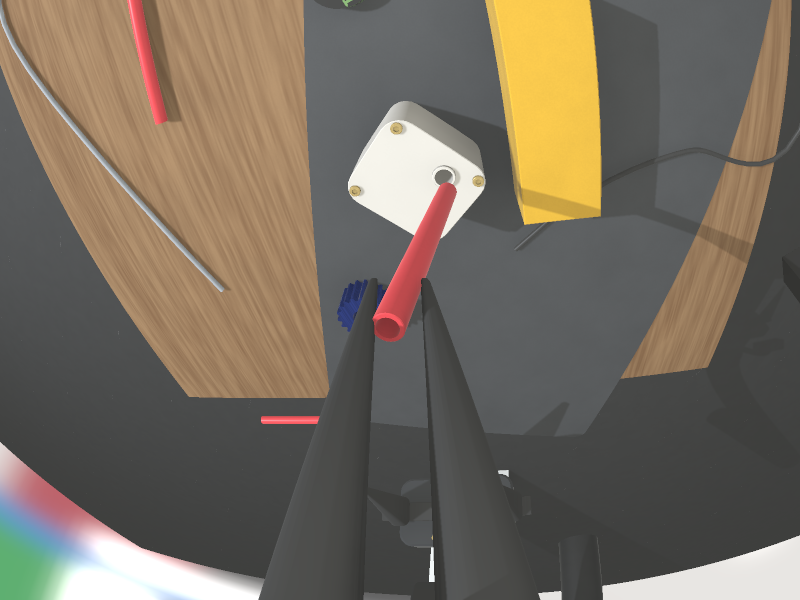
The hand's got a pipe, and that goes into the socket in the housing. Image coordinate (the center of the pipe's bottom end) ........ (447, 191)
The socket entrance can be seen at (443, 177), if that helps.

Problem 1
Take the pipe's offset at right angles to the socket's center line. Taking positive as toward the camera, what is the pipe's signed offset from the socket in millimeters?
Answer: +1.7 mm
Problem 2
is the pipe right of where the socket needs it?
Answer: yes
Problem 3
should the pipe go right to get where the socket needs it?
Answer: no
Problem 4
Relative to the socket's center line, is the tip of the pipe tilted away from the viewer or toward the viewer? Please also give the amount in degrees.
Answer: 8° away
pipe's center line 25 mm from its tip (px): (438, 211)
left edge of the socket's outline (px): (434, 177)
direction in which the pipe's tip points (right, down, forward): [0.23, -0.54, 0.81]
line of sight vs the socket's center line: 24°
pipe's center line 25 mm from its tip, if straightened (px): (447, 220)
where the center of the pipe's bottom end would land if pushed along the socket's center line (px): (447, 174)
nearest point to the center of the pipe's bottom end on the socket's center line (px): (443, 194)
